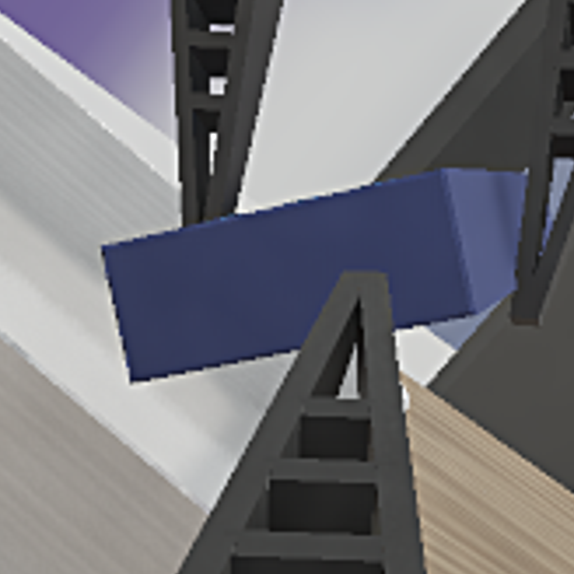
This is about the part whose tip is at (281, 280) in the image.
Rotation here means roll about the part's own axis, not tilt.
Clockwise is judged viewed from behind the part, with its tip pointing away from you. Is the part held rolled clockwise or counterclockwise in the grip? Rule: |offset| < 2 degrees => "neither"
Clockwise

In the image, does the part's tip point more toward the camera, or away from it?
Toward

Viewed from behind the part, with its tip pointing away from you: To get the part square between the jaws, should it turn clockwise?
No

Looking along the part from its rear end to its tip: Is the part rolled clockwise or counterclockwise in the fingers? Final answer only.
Clockwise
